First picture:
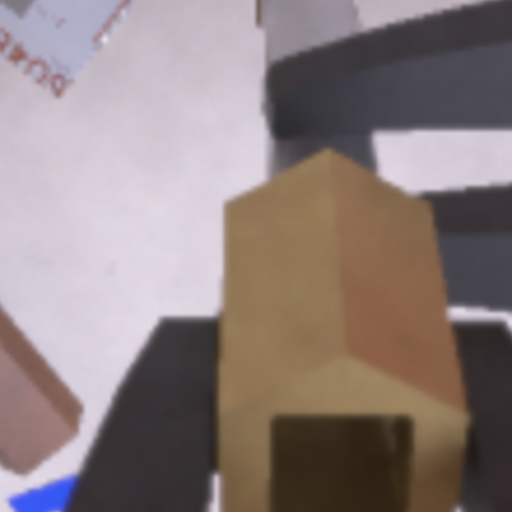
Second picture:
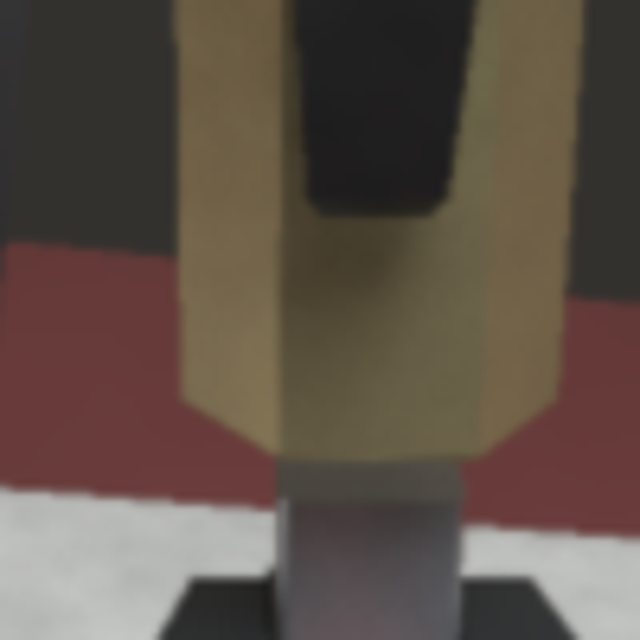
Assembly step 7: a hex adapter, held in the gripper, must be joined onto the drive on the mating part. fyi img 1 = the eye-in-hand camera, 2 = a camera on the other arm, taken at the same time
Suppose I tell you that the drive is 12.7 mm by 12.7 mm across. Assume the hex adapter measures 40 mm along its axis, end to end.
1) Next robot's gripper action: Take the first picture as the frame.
It's lined up and straight, so push it straight on.
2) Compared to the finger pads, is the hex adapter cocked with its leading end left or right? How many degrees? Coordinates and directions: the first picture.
0 deg
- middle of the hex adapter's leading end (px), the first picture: x=324, y=252
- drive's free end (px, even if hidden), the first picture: x=323, y=231
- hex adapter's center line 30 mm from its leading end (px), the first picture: x=335, y=410
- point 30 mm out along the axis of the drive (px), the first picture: x=334, y=382
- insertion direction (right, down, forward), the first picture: [-0.01, -0.60, 0.80]
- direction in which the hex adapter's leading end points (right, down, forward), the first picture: [-0.01, -0.60, 0.80]
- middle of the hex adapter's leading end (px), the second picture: x=369, y=401
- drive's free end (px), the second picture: x=367, y=466
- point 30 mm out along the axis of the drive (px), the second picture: x=379, y=25
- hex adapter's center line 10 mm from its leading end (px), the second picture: x=373, y=259
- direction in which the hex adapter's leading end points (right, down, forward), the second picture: [0.00, 0.89, 0.45]
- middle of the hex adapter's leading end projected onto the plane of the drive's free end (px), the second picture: x=367, y=466
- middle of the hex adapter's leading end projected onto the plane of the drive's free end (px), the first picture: x=323, y=231
